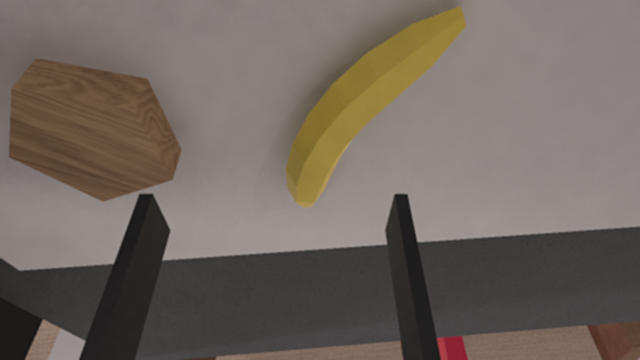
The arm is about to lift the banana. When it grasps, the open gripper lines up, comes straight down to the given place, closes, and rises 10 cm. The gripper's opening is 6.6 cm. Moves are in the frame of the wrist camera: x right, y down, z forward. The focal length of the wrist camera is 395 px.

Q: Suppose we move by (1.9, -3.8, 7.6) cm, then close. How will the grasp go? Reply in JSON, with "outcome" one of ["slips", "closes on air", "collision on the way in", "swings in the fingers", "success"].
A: {"outcome": "success"}

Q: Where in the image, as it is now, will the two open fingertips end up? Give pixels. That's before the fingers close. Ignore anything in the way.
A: (264, 119) and (400, 119)

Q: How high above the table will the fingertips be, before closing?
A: 0.7 cm
